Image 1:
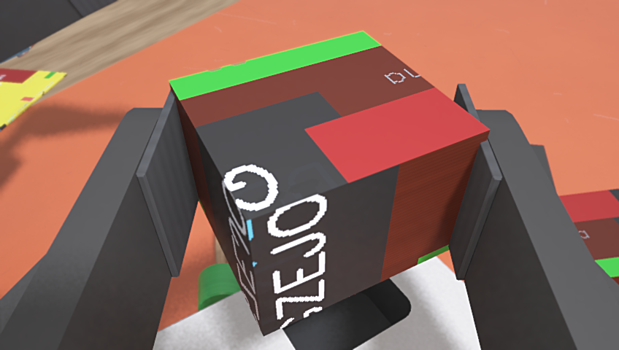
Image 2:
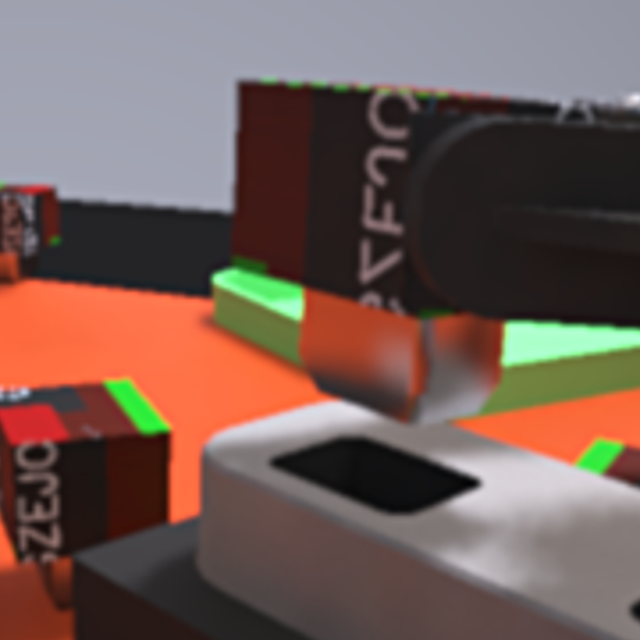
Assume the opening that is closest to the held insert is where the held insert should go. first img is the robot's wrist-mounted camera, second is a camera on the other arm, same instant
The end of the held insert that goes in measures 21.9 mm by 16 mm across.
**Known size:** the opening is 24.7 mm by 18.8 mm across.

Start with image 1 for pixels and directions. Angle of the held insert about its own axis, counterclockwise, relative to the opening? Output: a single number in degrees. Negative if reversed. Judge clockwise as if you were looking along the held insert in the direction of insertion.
-4

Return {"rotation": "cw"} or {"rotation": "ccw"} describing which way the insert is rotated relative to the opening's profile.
{"rotation": "cw"}

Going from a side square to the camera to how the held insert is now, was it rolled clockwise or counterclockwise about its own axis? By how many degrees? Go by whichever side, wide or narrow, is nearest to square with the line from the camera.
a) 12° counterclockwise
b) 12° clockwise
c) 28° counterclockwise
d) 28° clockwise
c

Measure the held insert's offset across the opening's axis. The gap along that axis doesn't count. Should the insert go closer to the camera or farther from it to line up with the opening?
Farther

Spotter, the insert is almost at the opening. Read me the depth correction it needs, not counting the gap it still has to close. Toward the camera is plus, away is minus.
-0.7 mm

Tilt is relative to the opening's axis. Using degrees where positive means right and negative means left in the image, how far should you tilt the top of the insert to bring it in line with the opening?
-2°

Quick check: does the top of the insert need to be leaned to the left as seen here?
Yes.

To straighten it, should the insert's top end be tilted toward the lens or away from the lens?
Away from the lens, 3 degrees.

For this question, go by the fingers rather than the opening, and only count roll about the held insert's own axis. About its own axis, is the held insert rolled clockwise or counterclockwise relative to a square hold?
Counterclockwise
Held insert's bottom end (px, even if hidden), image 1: (317,273)
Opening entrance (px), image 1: (339,304)
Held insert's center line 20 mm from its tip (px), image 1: (317,198)
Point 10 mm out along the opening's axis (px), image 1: (339,273)
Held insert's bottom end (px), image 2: (395,400)
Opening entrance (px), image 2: (374,472)
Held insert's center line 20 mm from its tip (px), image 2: (408,239)
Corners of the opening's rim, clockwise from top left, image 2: (257,461), (353,431), (493,482), (399,521)
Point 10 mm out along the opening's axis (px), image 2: (379,398)
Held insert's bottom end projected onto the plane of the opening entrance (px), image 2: (389,484)
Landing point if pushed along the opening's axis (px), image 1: (318,308)
